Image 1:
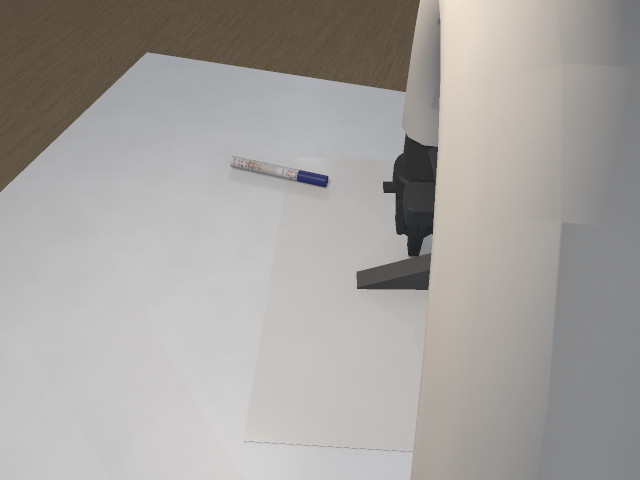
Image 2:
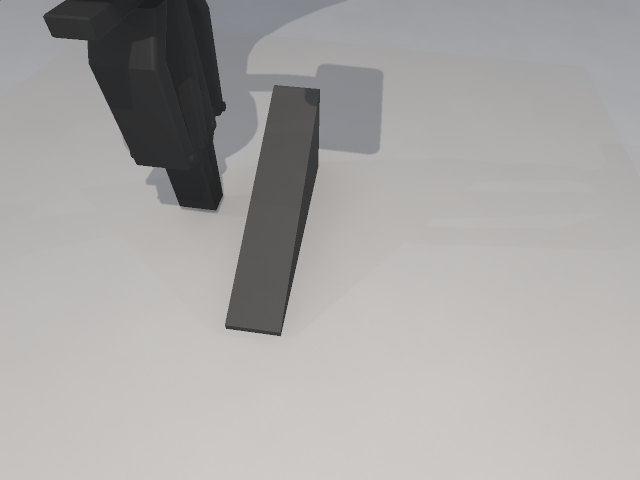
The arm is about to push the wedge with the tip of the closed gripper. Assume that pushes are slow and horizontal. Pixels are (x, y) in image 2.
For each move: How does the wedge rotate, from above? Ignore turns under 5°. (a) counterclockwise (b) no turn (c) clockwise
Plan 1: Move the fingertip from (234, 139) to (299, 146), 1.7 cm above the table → c
